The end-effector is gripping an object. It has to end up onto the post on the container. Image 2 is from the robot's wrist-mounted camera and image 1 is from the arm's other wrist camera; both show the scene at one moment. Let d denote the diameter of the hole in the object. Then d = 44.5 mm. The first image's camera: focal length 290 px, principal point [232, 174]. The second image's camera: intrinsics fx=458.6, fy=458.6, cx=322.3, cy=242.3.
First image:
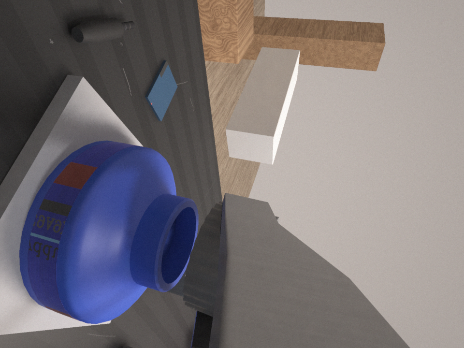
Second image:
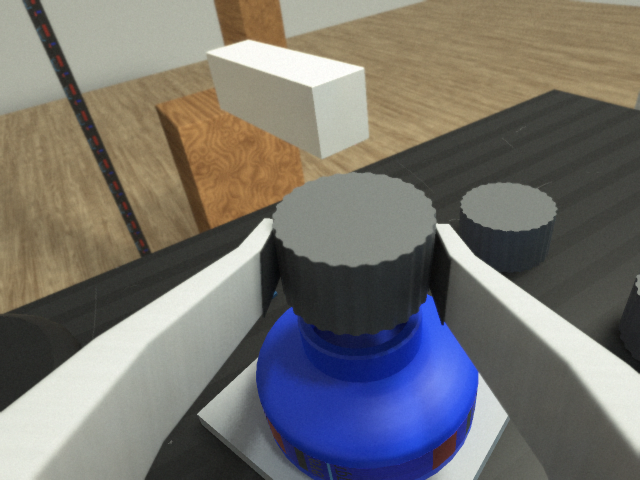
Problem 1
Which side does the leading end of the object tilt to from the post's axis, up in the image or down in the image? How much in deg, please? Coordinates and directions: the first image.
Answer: up, 3 degrees

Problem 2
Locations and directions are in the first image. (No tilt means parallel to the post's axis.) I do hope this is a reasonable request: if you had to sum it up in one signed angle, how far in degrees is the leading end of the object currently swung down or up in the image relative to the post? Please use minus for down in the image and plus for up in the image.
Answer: +3°

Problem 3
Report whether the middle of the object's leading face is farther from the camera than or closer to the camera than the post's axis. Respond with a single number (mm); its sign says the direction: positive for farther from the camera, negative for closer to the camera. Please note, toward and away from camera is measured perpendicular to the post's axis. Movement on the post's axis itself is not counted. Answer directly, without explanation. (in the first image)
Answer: -0.2
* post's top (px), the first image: [180, 244]
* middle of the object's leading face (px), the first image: [207, 251]
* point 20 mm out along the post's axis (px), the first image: [221, 255]
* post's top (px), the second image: [358, 308]
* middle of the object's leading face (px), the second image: [355, 279]
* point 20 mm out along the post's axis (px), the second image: [353, 264]
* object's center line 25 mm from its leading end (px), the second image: [353, 217]
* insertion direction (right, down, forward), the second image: [0.12, 0.80, 0.59]
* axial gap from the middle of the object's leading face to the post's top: 13.7 mm
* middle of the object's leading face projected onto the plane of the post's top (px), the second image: [358, 308]
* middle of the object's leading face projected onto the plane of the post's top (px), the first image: [180, 244]

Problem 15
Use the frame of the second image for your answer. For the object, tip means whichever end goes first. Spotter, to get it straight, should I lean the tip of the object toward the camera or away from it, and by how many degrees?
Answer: Toward the camera, 2°

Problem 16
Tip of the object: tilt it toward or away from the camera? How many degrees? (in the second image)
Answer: Toward, 2°
